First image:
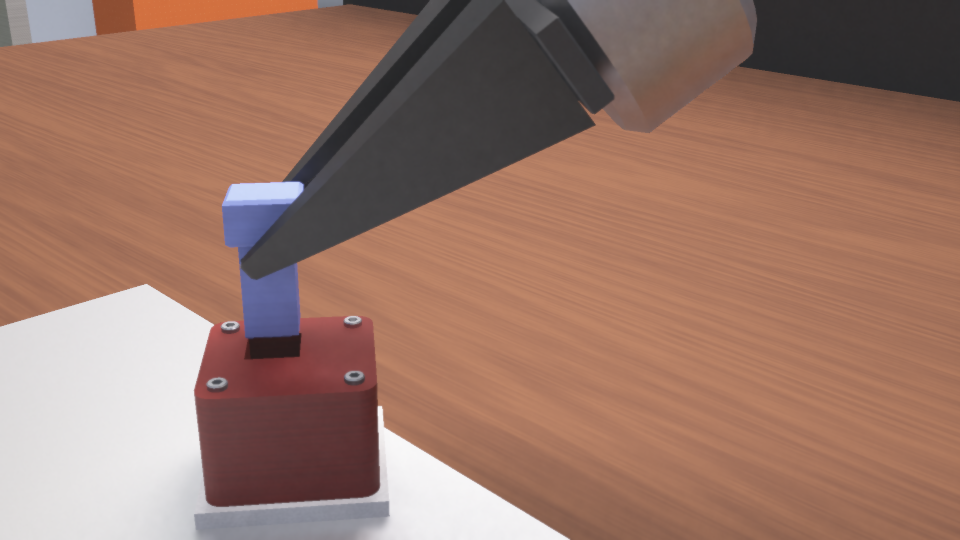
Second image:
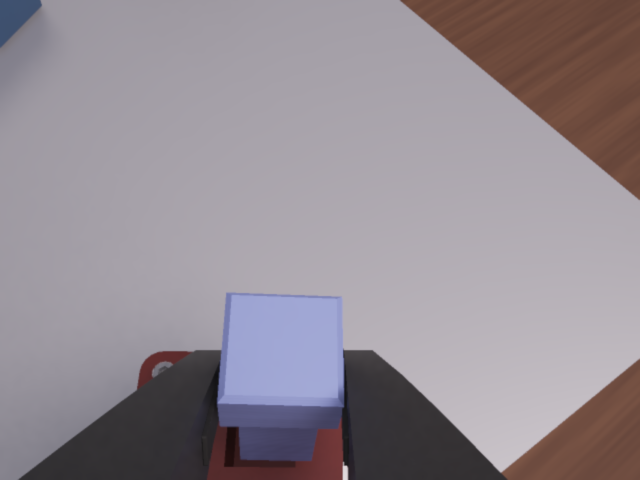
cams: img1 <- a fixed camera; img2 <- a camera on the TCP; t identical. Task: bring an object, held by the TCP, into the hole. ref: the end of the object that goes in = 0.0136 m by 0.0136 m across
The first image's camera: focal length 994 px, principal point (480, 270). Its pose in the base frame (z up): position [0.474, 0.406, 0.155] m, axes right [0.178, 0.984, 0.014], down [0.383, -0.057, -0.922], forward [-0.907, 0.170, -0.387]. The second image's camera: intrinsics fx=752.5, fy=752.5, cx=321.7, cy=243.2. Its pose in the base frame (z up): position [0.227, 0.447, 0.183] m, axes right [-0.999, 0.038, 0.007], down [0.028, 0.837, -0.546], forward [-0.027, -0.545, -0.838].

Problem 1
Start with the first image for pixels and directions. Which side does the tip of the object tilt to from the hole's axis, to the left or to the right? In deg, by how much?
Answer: 0 deg
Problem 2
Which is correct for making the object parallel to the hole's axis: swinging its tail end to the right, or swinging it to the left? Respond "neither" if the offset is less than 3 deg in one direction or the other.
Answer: neither
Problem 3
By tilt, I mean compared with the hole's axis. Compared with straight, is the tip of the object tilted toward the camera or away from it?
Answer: The tip is tilted 4° toward the camera.
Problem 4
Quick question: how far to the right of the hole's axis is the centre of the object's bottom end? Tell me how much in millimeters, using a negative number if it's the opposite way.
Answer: 0
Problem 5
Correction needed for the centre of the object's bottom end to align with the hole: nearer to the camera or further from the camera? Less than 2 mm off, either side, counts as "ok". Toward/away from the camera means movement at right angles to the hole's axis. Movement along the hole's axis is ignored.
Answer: nearer
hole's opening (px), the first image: (273, 345)
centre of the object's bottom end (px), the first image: (273, 327)
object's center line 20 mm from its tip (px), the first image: (268, 255)
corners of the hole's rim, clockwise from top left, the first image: (248, 335), (301, 332), (299, 357), (243, 359)
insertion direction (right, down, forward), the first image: [-0.01, 0.92, 0.39]
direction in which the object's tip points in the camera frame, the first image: [0.00, 0.95, 0.32]
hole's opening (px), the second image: (261, 432)
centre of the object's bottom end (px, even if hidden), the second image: (277, 426)
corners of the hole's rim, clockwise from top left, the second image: (229, 398), (297, 399), (295, 467), (223, 466)
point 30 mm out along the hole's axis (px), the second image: (250, 372)
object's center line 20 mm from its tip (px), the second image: (279, 387)
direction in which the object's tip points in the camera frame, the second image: [-0.07, 0.55, 0.83]
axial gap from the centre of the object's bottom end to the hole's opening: 4 mm
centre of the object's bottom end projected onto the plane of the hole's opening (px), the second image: (277, 433)
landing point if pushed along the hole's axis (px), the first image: (274, 340)
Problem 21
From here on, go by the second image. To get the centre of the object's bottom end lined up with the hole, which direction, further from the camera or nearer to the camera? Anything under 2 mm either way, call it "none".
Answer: none
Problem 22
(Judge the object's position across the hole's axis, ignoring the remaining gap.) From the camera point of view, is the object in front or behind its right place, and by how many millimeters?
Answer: In front, 1 mm
